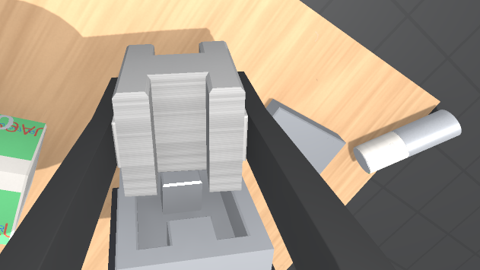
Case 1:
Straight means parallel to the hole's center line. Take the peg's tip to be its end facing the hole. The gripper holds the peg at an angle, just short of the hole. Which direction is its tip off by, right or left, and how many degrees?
Right, 3 degrees

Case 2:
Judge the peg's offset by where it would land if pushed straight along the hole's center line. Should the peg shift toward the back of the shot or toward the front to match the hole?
Toward the front

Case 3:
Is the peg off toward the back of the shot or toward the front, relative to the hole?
Toward the back

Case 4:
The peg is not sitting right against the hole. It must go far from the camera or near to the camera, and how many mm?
Near to the camera, by 1.0 mm.

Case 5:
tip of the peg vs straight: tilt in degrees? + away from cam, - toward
+3°

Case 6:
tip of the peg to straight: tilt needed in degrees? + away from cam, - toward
-3°

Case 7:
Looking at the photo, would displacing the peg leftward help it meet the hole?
No

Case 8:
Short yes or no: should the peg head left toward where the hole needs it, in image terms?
No

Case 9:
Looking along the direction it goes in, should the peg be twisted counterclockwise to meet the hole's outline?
Yes.
